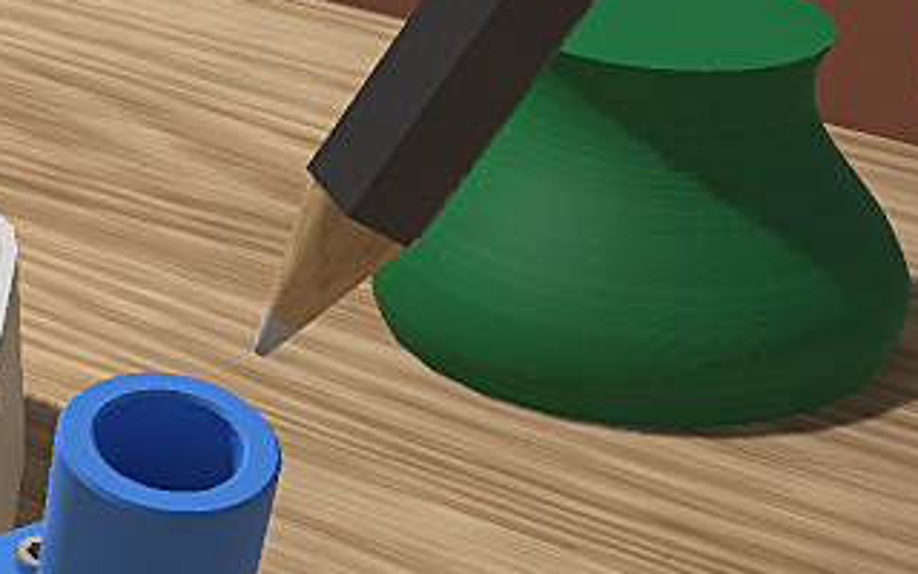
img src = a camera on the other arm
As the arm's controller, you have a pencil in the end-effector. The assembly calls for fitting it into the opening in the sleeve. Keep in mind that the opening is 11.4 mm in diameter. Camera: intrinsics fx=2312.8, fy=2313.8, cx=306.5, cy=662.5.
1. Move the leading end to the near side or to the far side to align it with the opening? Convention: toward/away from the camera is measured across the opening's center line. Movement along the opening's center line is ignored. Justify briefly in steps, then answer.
Leading end at (259, 352), opening at (170, 439)
Gap along the axis ≈ 10.0 mm
Pushed straight in, it lands at (237, 458)
Its miss has a component of 5.6 px to the near side
Scale that way ≈ 8.28 px/mm
Offset = 5.6 / 8.28 = 0.7 mm
So: Far side
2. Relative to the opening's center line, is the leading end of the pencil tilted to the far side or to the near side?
Near side
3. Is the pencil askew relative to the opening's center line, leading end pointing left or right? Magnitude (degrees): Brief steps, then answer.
Leading end at (259, 352)
20 mm back along its center line: (415, 132)
If it were straight, that would be at (309, 112)
The difference has a component of 109.8 px right
At about 14.83 px/mm, that's 109.8 / 14.83 = 7.4 mm
Its back end leans asin(7.4 / 20) = 22° that way, so its leading end points left
So: 22° left
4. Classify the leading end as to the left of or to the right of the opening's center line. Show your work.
Leading end at (259, 352), opening at (170, 439)
Gap along the axis ≈ 10.0 mm
Pushed straight in, it lands at (237, 458)
Its miss has a component of 68.9 px right
Scale that way ≈ 13.28 px/mm
Offset = 68.9 / 13.28 = 5.2 mm
So: Right
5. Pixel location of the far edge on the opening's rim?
(180, 394)
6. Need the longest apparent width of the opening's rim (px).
151
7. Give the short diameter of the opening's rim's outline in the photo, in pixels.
94
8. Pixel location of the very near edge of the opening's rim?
(160, 486)
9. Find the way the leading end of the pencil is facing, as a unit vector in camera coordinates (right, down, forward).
[-0.54, 0.68, 0.49]
